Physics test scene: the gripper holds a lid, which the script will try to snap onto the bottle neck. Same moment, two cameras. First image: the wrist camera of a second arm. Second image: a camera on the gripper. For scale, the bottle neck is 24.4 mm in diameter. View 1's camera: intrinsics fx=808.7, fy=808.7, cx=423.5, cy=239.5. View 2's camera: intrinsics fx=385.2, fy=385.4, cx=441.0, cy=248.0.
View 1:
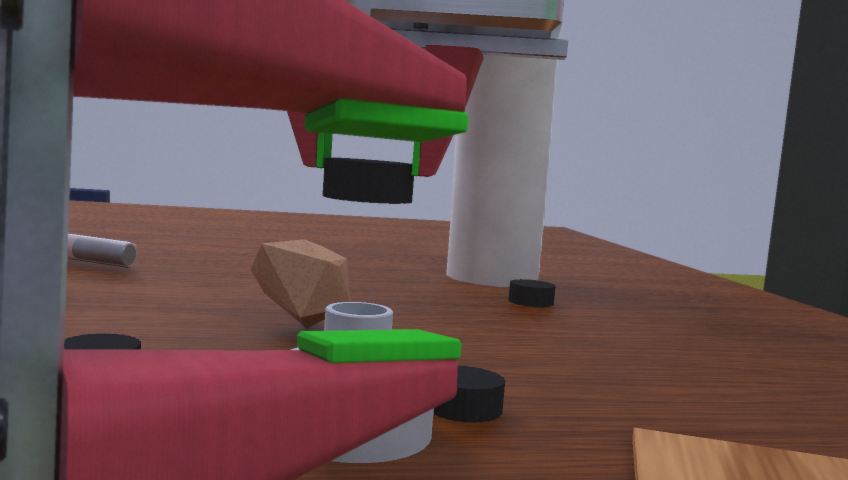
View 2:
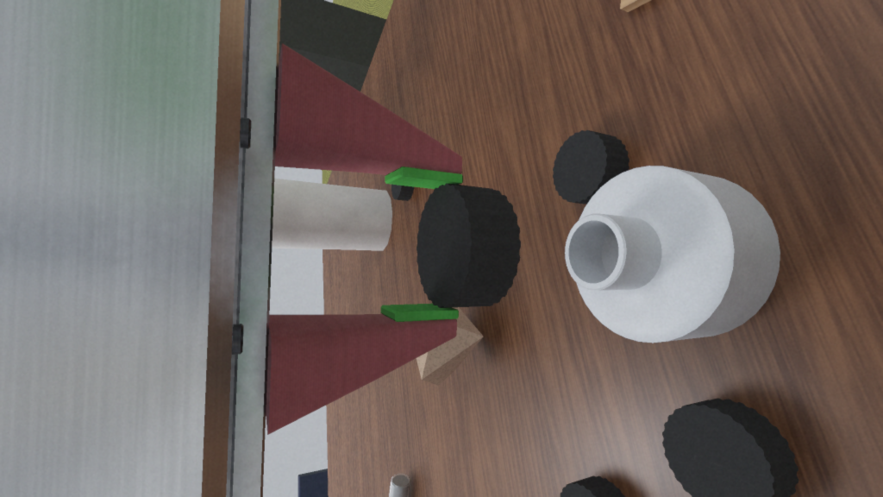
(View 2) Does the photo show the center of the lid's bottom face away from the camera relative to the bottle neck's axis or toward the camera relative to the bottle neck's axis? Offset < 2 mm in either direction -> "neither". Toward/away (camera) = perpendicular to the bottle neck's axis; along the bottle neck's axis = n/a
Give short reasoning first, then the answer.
View 2: leading end at (484, 247), bottle neck at (591, 251)
View 1: leading end at (367, 198), bottle neck at (359, 308)
Let g be the gap along the axis, d the offset away from view 2's camera, and s the offset downward in view 2
s ≈ 0.0 mm
In view 2 it looks 27.3 mm out along the axis: 0.68 g + 0.74 d = 27.3
In view 1 it looks 39.0 mm out along the axis: 0.98 g + 0.21 d + 0.05 s = 39.0
Solving: g = 39.7 mm, d = 0.4 mm
Answer: neither
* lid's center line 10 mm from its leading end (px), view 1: (369, 170)
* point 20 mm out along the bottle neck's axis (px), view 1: (363, 254)
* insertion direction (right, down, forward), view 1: [-0.08, 0.99, 0.13]
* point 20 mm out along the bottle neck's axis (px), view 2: (542, 249)
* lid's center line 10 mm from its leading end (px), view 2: (452, 246)
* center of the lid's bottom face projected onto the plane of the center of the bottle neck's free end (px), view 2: (590, 251)
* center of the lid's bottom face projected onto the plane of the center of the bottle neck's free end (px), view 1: (360, 308)
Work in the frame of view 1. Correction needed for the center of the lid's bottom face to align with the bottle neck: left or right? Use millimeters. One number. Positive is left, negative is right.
0.1
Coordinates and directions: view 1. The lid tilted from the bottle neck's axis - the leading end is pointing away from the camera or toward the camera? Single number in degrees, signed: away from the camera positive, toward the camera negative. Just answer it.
0
